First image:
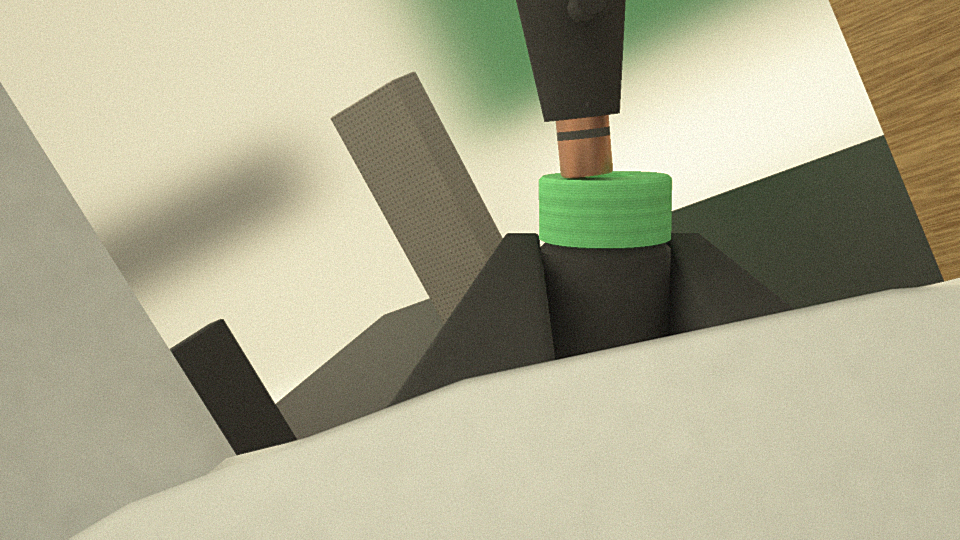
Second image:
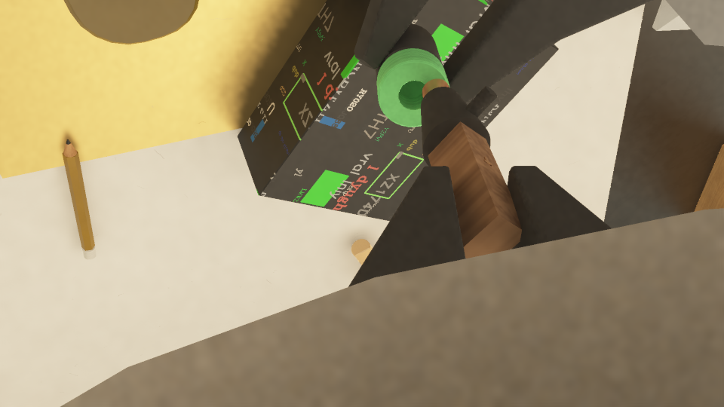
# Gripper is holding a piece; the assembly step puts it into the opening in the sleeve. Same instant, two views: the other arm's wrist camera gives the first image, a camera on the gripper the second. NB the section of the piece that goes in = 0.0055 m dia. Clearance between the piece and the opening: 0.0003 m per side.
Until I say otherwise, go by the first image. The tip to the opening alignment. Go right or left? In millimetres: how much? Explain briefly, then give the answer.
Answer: Tip at [587, 174], opening at [604, 175]
Gap along the axis ≈ 0.4 mm
Pushed straight in, it lands at [587, 178]
Its miss has a component of 17.7 px left
Scale that way ≈ 9.46 px/mm
Offset = 17.7 / 9.46 = 1.9 mm
=> Right, 1.9 mm

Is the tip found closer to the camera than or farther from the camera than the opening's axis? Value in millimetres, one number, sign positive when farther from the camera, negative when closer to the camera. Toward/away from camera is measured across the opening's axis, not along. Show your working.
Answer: The first image: tip at [587, 174], opening at [604, 175]
The second image: tip at [435, 90], opening at [414, 95]
Let g be the gap along the axis, d the offset away from the first image's camera, and s the offset to the right in the first image
s ≈ -1.9 mm
In the first image it looks 0.1 mm out along the axis: 1.0 g + 0.08 d = 0.1
In the second image it looks 4.3 mm across the axis (right is positive): -0.88 d - 0.47 s = 4.3
Solving: g = 0.4 mm, d = -3.9 mm
=> -3.9

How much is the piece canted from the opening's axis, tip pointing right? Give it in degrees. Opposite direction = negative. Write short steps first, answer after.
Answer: Tip at [587, 174]
10 mm back along its center line: [578, 76]
If it were straight, that would be at [587, 76]
The difference has a component of 9.2 px left
At about 9.88 px/mm, that's 9.2 / 9.88 = 0.9 mm
Its rear end leans asin(0.9 / 10) = 5° that way, so its tip points right
=> 5
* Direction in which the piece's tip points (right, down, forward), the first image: [0.11, 0.98, 0.18]
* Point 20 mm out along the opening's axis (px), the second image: [423, 144]
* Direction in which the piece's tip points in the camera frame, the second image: [-0.08, -0.62, 0.78]
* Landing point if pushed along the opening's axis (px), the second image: [435, 89]
